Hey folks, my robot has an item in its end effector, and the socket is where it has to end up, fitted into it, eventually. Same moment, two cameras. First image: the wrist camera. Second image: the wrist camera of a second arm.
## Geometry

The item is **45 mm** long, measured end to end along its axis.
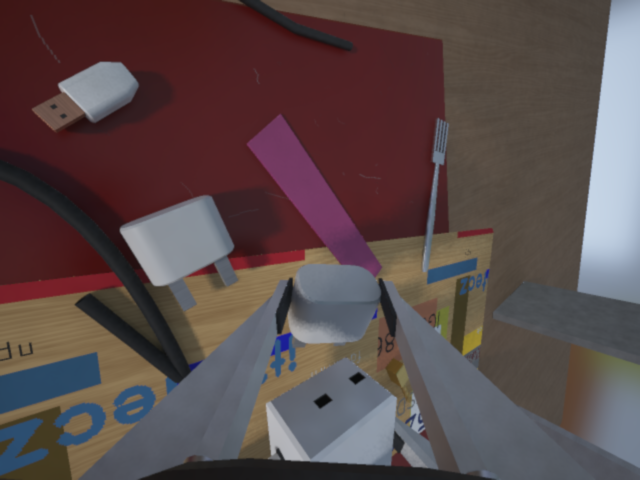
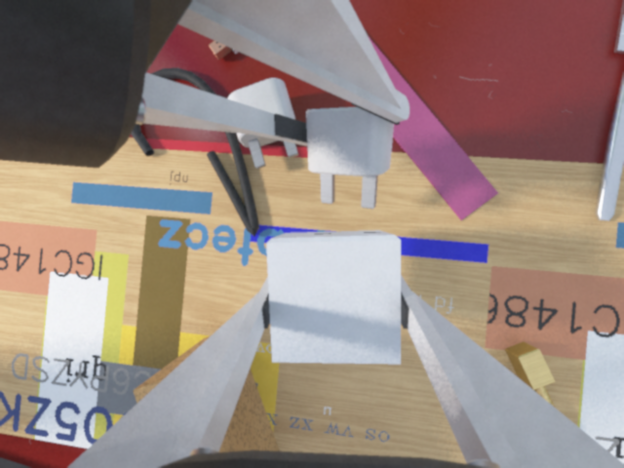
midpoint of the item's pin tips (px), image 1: (318, 343)
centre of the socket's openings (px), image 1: (340, 388)
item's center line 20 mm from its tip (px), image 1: (327, 319)
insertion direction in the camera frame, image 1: [0.02, 0.95, 0.31]
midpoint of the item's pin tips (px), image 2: (347, 205)
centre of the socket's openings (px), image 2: (347, 233)
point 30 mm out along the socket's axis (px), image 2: (345, 164)
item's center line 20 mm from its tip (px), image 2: (348, 165)
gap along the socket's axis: 13 mm
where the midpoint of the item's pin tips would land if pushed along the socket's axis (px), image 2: (348, 230)
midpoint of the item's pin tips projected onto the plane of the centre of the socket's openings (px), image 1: (318, 364)

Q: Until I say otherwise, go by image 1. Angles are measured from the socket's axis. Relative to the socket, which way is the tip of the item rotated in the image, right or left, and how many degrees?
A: Left, 14 degrees

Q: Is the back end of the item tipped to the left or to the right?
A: right

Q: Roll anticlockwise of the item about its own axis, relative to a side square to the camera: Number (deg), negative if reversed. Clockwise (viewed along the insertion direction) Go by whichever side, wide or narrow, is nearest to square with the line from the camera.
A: 28

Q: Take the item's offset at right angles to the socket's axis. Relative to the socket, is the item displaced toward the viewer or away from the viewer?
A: Away from the viewer

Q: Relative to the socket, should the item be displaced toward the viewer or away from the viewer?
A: Toward the viewer

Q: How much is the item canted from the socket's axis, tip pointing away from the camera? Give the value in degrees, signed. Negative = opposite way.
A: 16

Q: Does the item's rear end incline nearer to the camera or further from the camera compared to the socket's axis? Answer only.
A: nearer

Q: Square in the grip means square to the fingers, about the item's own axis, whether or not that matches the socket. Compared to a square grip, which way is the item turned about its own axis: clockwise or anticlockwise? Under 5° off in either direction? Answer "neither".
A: anticlockwise

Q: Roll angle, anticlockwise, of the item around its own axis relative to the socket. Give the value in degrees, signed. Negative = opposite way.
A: -24

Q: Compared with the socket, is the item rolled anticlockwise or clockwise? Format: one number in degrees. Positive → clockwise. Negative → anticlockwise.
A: 24
